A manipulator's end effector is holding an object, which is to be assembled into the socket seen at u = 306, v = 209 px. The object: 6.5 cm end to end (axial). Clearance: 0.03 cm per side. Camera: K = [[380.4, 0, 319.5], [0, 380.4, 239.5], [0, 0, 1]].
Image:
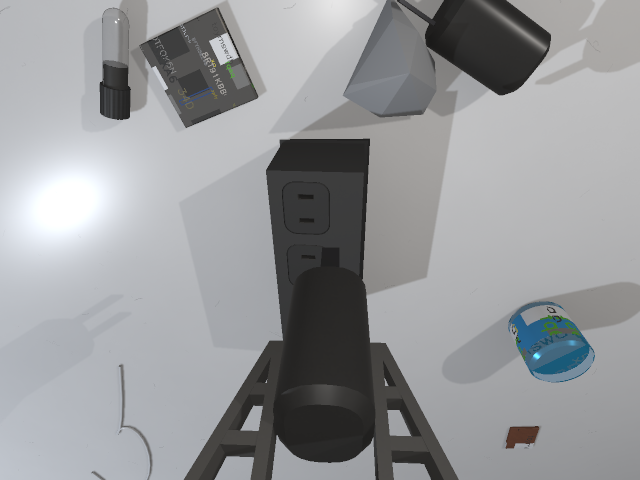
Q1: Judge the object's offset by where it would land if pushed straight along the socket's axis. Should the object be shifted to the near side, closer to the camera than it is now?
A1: No
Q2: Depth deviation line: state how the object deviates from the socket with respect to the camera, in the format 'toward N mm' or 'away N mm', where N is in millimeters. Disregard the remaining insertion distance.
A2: toward 5.3 mm
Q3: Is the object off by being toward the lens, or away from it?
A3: Toward the lens, 5.3 mm.
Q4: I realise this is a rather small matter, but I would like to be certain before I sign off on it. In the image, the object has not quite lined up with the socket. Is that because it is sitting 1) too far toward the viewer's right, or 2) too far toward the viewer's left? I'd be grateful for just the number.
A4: 1
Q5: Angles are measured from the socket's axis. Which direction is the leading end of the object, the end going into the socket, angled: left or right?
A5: left
